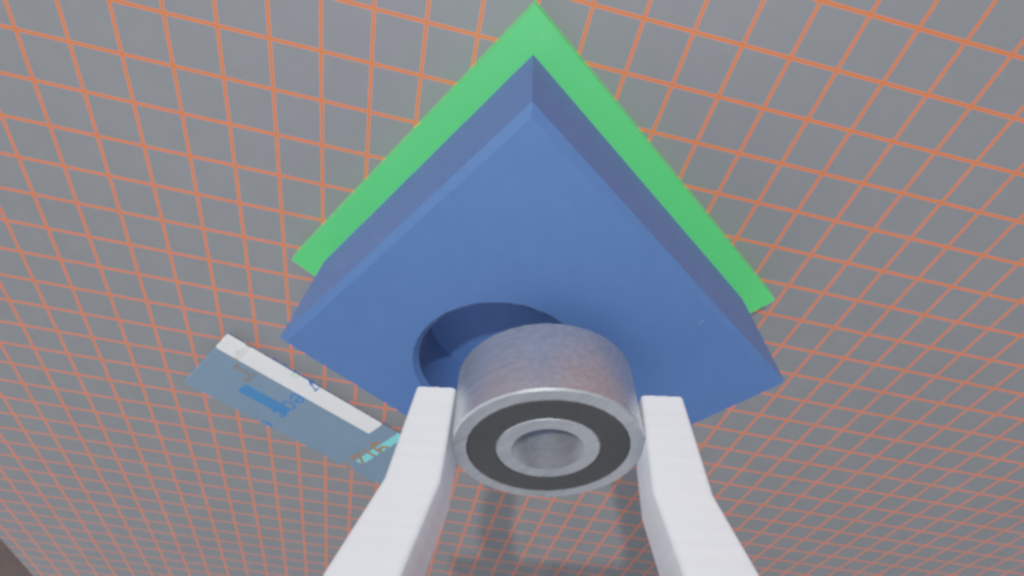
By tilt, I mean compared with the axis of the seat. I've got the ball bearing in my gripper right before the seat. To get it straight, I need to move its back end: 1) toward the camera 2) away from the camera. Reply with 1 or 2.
1
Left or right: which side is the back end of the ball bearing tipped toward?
Right
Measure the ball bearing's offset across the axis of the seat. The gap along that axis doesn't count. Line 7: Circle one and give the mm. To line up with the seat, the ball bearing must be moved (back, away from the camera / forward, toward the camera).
Back, away from the camera, 3.5 mm
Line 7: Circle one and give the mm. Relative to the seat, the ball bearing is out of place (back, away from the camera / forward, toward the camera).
Forward, toward the camera, 3.5 mm
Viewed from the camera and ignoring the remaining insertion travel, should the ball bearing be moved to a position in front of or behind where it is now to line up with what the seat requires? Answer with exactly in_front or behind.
behind
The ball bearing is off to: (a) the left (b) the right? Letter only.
b
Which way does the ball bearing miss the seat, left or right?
right
